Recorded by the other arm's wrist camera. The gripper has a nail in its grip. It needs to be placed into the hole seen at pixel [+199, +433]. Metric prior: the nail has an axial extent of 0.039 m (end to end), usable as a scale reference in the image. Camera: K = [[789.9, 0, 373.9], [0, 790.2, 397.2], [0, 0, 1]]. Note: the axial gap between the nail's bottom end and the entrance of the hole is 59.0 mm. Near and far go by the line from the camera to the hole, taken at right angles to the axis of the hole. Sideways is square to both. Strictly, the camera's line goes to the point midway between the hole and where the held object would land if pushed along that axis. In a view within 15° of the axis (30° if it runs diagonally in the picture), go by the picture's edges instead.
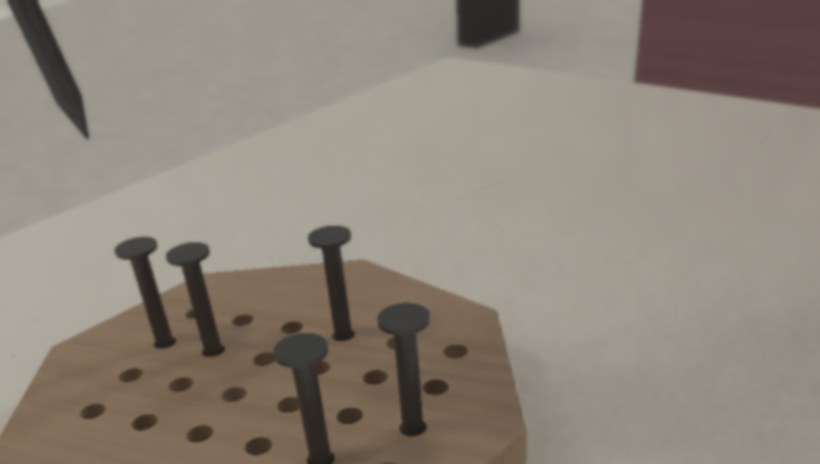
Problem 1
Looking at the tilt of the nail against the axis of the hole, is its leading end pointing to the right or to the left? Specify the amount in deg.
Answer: 8° right

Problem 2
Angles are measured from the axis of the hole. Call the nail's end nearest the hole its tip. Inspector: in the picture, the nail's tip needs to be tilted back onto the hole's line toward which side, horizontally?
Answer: Left

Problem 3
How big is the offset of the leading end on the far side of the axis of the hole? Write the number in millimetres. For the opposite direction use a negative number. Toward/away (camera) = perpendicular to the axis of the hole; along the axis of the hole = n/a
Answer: 6

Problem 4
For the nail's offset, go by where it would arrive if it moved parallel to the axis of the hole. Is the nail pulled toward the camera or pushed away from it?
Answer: pushed

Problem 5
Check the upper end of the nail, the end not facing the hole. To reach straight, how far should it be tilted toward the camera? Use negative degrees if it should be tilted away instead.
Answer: 7°

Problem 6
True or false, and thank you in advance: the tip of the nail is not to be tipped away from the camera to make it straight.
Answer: False

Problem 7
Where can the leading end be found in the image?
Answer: (88, 139)

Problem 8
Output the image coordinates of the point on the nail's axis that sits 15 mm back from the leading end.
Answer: (42, 42)

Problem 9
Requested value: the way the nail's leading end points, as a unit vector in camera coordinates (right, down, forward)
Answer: [0.27, 0.80, 0.53]

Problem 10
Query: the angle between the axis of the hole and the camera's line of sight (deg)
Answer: 53

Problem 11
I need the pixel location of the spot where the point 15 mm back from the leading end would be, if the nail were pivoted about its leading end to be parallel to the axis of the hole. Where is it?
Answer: (56, 40)

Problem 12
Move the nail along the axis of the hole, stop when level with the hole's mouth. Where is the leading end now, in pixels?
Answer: (177, 421)

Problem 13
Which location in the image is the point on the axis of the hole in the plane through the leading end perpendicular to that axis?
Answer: (113, 146)
